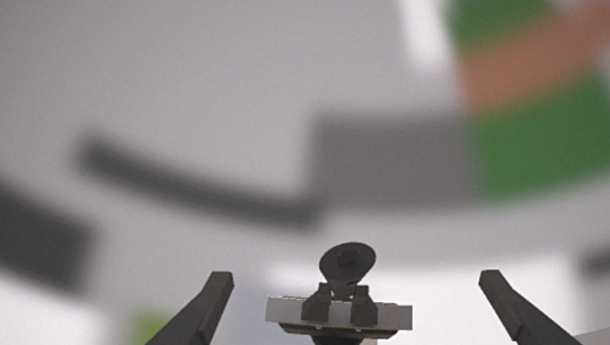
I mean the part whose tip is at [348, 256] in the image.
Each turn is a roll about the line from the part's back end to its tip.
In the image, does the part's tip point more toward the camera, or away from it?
Toward

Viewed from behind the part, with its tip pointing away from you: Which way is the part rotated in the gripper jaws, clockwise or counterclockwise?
Clockwise
